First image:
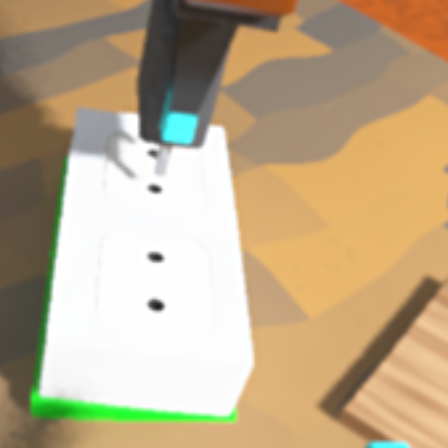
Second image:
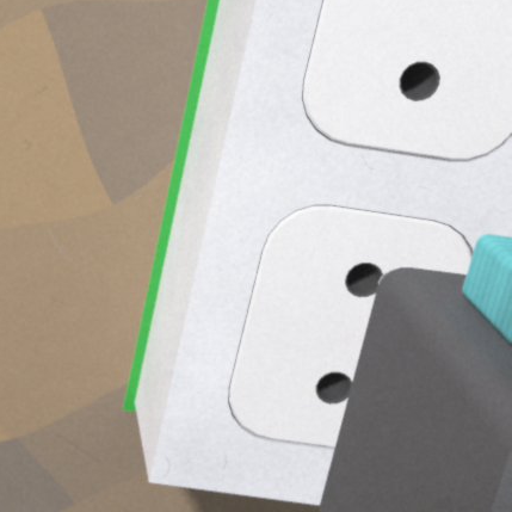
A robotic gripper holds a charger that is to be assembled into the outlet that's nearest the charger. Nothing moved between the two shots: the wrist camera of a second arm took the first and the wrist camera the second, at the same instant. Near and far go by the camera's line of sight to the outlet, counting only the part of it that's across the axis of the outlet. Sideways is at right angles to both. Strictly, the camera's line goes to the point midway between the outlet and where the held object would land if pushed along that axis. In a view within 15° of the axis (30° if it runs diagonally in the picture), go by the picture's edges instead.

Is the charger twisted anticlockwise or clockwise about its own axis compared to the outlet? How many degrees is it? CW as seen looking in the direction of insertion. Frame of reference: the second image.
anticlockwise, 1°
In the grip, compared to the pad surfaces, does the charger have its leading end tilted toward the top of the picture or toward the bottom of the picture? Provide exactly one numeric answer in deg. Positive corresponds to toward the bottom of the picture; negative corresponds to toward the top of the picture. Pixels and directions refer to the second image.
0
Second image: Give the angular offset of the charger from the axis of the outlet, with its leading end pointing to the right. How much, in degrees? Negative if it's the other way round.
0
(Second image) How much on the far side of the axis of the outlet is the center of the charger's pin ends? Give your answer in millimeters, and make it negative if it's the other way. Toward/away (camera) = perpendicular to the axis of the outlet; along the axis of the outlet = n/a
-2
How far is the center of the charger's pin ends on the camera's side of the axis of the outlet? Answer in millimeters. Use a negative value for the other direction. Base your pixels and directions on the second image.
2
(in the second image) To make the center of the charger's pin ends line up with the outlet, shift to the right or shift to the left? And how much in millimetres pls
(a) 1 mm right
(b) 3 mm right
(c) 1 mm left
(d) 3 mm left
d
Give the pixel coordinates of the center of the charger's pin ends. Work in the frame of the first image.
[158, 156]
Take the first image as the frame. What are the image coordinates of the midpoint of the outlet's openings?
[154, 170]
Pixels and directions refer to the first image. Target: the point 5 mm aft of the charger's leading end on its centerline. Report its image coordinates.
[161, 143]
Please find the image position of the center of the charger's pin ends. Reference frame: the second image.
[376, 341]
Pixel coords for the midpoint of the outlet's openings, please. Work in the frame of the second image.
[348, 334]
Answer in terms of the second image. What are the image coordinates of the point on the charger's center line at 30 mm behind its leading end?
[460, 463]
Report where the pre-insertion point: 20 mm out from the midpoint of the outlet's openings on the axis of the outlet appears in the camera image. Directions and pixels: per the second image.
[393, 404]
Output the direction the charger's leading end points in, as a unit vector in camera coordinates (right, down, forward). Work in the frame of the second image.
[0.00, -0.30, 0.95]
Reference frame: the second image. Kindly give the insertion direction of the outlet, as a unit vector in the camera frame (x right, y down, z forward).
[0.00, -0.30, 0.95]
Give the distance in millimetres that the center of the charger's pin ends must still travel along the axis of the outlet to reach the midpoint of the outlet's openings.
9 mm
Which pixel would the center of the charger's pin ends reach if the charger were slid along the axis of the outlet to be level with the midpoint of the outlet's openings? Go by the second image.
[357, 313]
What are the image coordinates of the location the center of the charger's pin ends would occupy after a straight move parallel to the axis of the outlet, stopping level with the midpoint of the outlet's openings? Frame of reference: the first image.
[153, 177]
